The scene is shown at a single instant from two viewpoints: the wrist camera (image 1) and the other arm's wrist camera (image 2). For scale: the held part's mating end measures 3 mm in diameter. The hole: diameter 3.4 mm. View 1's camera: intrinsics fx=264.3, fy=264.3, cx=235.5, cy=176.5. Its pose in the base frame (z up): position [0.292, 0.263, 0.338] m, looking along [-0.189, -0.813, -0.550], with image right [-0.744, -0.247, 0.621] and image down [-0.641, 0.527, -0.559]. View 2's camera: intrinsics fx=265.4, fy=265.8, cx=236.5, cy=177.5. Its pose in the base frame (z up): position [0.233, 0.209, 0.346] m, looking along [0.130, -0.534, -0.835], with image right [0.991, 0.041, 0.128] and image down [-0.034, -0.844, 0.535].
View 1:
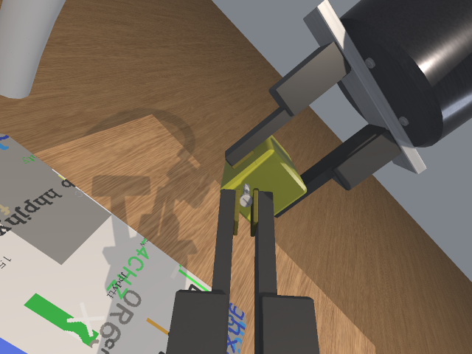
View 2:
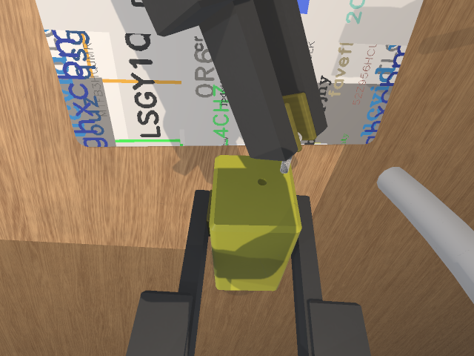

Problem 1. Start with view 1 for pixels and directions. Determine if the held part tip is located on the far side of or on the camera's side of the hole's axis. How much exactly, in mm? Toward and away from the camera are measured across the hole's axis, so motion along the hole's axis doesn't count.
5.5 mm to the camera's side
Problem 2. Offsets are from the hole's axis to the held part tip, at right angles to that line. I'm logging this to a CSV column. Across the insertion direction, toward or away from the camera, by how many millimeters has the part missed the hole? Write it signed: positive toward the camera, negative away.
5.5
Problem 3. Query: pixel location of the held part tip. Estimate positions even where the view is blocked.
(246, 186)
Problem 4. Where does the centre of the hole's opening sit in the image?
(256, 190)
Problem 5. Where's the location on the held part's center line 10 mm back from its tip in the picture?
(246, 195)
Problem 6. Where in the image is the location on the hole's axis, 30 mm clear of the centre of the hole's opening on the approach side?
(259, 222)
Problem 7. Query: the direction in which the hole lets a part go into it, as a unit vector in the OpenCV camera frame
[0.02, -0.38, 0.92]
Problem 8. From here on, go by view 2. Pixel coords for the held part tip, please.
(284, 170)
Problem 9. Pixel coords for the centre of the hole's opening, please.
(262, 181)
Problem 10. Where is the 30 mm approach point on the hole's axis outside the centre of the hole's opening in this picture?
(272, 113)
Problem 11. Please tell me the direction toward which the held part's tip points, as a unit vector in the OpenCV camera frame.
[-0.05, 0.67, 0.74]
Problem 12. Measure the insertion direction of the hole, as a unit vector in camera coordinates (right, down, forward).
[-0.02, 0.66, 0.75]
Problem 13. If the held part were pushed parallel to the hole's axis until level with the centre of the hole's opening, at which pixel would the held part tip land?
(281, 181)
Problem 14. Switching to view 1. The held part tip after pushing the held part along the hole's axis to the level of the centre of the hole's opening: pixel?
(246, 181)
